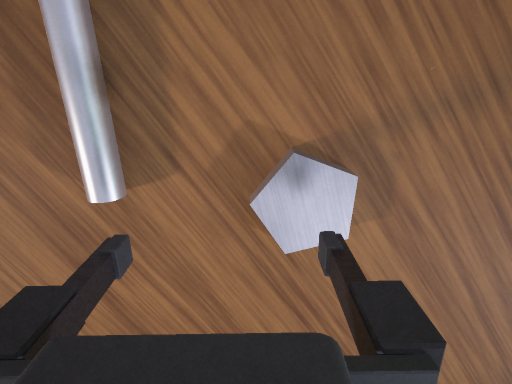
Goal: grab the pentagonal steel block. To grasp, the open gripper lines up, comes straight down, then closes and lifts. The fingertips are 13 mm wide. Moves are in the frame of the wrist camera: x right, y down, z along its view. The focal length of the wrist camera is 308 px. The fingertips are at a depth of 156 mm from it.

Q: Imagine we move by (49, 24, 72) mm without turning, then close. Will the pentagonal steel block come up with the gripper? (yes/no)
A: no

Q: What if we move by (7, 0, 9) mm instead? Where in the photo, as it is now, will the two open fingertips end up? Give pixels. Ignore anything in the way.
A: (151, 244) and (328, 242)

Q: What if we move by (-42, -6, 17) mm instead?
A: (68, 232) and (237, 229)

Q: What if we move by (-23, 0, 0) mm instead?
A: (86, 247) and (273, 245)
